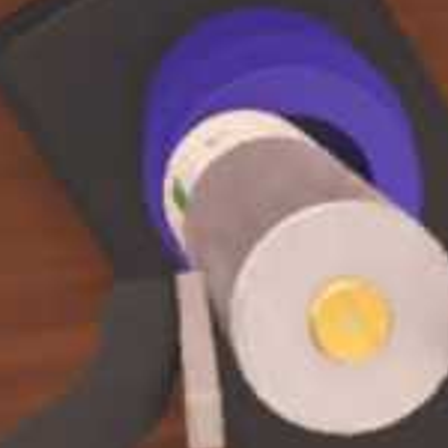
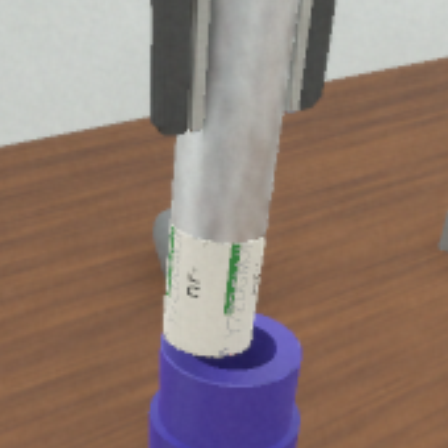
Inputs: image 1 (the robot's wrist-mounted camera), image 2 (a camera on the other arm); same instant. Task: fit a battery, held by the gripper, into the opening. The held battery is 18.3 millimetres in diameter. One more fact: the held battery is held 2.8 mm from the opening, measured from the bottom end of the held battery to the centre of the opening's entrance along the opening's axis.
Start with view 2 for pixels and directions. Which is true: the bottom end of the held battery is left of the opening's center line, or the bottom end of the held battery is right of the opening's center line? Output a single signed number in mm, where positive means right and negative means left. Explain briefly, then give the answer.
Tip at (206, 336), opening at (231, 344)
Gap along the axis ≈ 2.8 mm
Pushed straight in, it lands at (206, 347)
Its miss has a component of 25.2 px left
Scale that way ≈ 4.75 px/mm
Offset = 25.2 / 4.75 = 5.3 mm
Answer: -5.3
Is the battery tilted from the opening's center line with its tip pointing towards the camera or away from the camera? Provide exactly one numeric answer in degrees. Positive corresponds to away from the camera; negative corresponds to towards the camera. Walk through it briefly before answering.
Tip at (206, 336)
50 mm back along its center line: (234, 71)
If it were straight, that would be at (224, 76)
The difference has a component of 6.8 px away from the camera
At about 1.87 px/mm, that's 6.8 / 1.87 = 3.6 mm
Its back end leans asin(3.6 / 50) = 4° that way, so its tip points towards the camera
Answer: -4
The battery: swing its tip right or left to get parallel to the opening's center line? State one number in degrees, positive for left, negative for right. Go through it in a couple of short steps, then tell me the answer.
Tip at (206, 336)
50 mm back along its center line: (234, 71)
If it were straight, that would be at (224, 76)
The difference has a component of 9.6 px right
At about 5.93 px/mm, that's 9.6 / 5.93 = 1.6 mm
Its back end leans asin(1.6 / 50) = 2° that way, so its tip points left
Answer: -2
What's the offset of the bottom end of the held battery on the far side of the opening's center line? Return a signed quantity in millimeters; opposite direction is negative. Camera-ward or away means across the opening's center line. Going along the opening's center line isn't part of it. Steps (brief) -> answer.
View 2: tip at (206, 336), opening at (231, 344)
View 1: tip at (244, 191), opening at (292, 197)
Let g be the gap along the axis, d the offset away from view 2's camera, and s the offset to the right in view 2
s ≈ -5.3 mm
In view 2 it looks 1.2 mm out along the axis: 0.85 g + 0.53 d + 0.01 s = 1.2
In view 1 it looks -4.7 mm across the axis (right is positive): 0.85 d + 0.52 s = -4.7
Solving: g = 2.9 mm, d = -2.3 mm
Answer: -2.3
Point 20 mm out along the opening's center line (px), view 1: (307, 235)
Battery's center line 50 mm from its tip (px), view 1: (316, 280)
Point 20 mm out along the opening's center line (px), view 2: (239, 256)
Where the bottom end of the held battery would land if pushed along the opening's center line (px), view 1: (243, 186)
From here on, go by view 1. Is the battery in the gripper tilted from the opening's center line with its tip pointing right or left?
Left
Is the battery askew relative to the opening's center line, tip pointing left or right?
Left
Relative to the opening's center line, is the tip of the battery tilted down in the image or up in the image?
Down
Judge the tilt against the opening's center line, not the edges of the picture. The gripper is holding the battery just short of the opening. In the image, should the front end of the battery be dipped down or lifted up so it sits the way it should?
up
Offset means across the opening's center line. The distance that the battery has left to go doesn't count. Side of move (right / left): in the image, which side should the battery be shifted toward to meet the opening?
Right
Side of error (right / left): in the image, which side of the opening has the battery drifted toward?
Left
